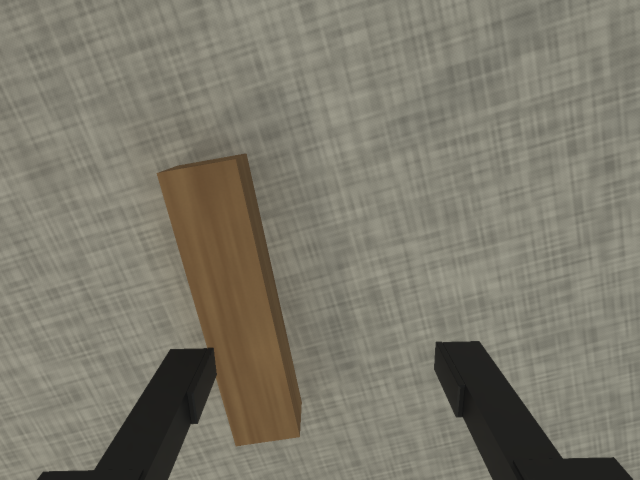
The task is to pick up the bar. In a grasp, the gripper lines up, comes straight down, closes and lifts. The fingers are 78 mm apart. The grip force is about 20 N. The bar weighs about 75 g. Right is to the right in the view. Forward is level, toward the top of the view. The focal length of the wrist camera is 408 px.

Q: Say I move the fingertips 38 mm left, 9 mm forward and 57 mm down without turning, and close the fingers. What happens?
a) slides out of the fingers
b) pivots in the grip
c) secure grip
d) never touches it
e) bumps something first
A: c
